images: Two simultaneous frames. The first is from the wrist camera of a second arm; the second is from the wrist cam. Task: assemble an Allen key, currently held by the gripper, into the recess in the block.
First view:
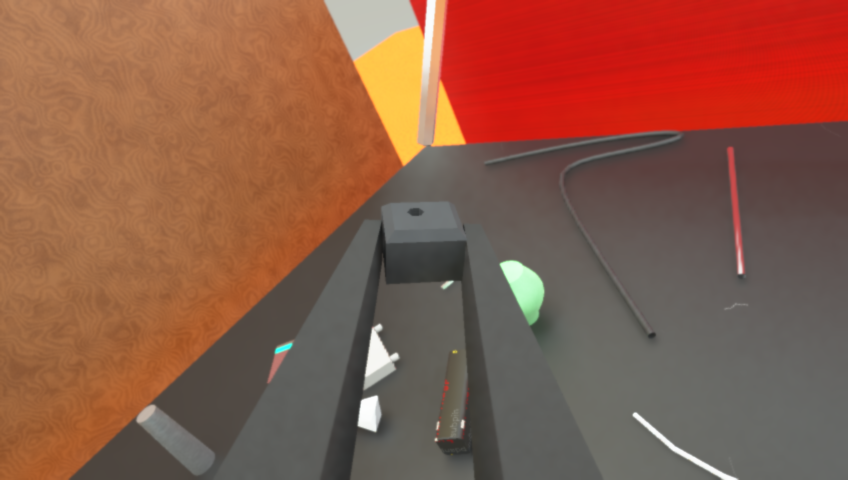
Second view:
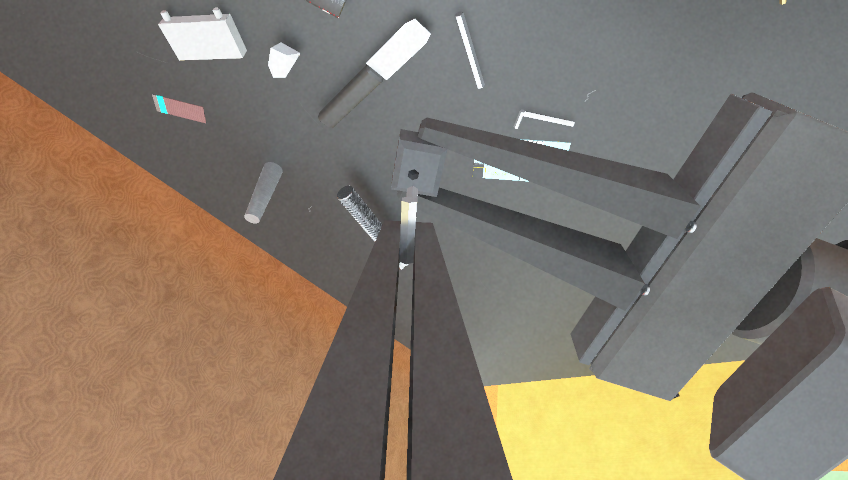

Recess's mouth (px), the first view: (415, 211)
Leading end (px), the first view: (425, 143)
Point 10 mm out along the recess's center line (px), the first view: (416, 179)
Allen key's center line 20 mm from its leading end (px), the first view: (432, 62)
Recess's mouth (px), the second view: (413, 174)
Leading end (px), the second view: (412, 191)
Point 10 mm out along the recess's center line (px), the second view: (412, 184)
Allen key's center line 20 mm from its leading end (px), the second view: (410, 214)
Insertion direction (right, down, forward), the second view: [0.00, -0.50, 0.86]
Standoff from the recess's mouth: 20 mm
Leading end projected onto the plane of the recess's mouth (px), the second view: (413, 170)
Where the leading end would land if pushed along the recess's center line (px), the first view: (422, 211)
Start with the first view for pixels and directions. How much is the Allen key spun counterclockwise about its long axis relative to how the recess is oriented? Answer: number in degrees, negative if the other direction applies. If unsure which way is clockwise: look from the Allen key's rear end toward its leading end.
7
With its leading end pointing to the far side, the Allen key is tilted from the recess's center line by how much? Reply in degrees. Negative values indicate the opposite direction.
-2
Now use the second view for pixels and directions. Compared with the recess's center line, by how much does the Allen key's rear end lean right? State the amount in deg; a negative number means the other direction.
-1
